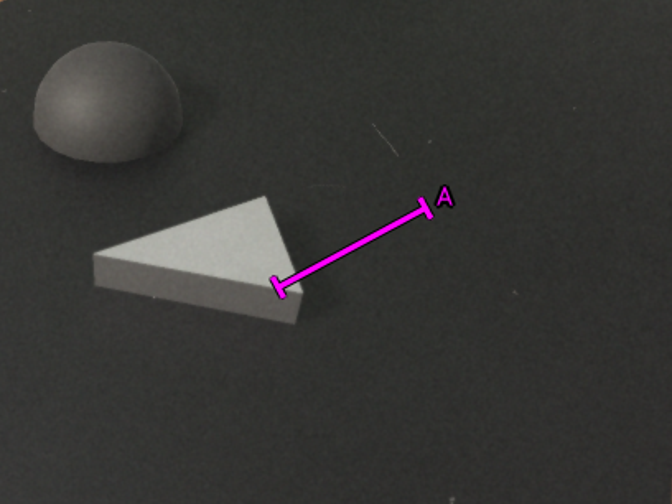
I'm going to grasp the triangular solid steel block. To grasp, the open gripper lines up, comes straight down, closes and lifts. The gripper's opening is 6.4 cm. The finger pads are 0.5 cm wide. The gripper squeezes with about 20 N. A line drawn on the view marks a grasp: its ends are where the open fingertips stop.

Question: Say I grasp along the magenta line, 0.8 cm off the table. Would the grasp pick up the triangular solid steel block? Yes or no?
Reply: No
